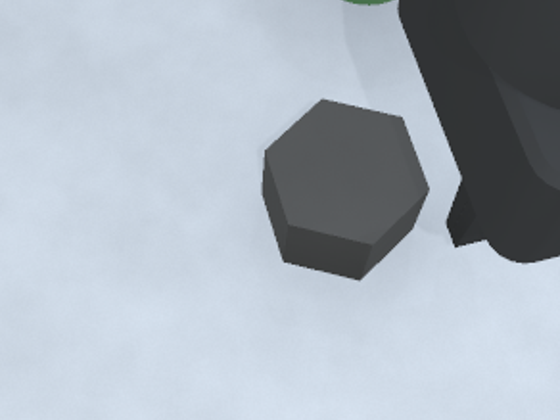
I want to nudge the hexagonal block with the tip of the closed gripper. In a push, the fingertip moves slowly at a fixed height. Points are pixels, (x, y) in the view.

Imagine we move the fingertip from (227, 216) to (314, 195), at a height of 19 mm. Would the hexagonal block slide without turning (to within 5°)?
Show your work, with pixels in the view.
In the view, it goes mostly right.
The center of mass is at (341, 191).
The push's line passes through the center of mass.
Pushing right, through the center of mass, slides it with almost no turn.
Answer: Yes.
